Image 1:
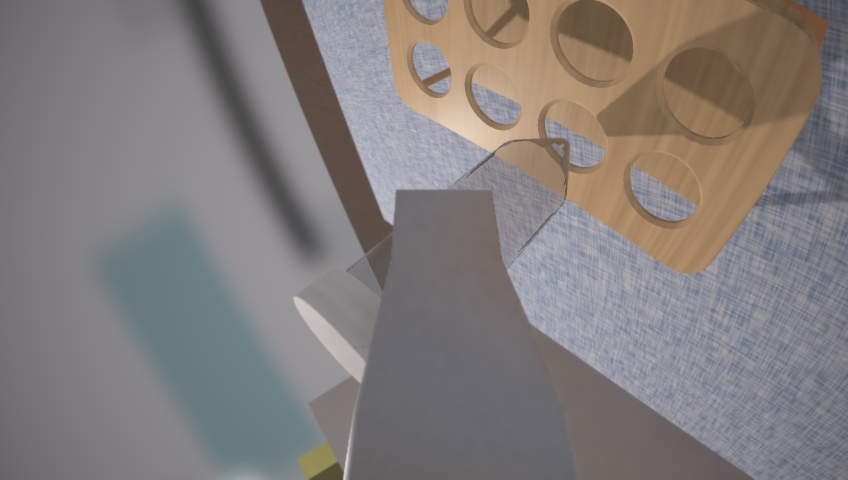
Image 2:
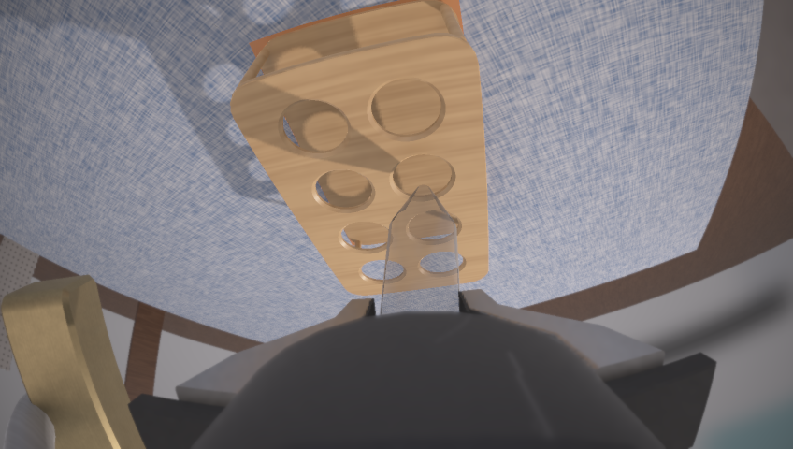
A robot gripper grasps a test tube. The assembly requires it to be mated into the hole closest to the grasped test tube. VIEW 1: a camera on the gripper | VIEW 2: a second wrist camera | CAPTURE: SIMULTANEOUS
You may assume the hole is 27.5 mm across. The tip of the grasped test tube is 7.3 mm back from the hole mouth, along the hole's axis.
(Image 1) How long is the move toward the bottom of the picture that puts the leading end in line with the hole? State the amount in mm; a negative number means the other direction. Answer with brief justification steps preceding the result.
Leading end at (561, 146), hole at (571, 137)
Gap along the axis ≈ 7.3 mm
Pushed straight in, it lands at (572, 137)
Its miss has a component of 0.4 px toward the bottom of the picture
Scale that way ≈ 2.74 px/mm
Offset = 0.4 / 2.74 = 0.1 mm
So: -0.1

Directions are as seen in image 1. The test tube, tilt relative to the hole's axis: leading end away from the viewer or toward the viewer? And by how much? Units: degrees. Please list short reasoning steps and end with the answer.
Leading end at (561, 146)
50 mm back along its center line: (480, 225)
If it were straight, that would be at (466, 224)
The difference has a component of 9.1 px toward the viewer
At about 1.76 px/mm, that's 9.1 / 1.76 = 5.2 mm
Its rear end leans asin(5.2 / 50) = 6° that way, so its leading end points away from the viewer
So: Away, 6°

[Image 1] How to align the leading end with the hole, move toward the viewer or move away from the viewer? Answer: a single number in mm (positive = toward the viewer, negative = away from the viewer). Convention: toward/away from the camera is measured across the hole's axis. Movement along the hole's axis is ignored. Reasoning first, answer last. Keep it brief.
Image 1: leading end at (561, 146), hole at (571, 137)
Image 2: leading end at (423, 190), hole at (422, 179)
Let g be the gap along the axis, d the offset away from image 1's camera, and s the offset downward in image 1
s ≈ 0.1 mm
In image 1 it looks 4.7 mm out along the axis: 0.66 g + 0.75 d = 4.7
In image 2 it looks -0.1 mm across the axis (right is positive): 0.92 d + 0.4 s = -0.1
Solving: g = 7.3 mm, d = -0.2 mm
So: -0.2
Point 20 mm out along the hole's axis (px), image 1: (541, 162)
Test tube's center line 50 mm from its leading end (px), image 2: (421, 285)
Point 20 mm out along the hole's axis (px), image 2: (425, 212)
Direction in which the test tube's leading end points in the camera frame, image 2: [0.06, -0.72, 0.69]
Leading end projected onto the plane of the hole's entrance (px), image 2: (422, 179)

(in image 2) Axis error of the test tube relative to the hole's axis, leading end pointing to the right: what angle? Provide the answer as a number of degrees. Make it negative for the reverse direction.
4

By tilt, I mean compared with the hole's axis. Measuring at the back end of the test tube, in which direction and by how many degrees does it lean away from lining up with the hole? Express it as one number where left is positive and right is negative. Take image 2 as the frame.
+4°
